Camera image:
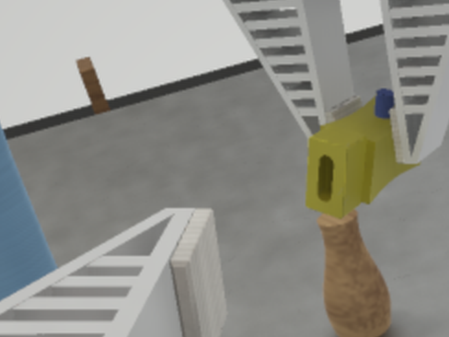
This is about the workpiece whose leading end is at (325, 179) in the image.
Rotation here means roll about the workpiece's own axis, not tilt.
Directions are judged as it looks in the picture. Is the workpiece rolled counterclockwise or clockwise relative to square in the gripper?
Clockwise
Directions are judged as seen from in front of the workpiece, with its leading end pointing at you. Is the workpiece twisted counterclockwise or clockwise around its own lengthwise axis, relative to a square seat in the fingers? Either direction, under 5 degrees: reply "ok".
Clockwise
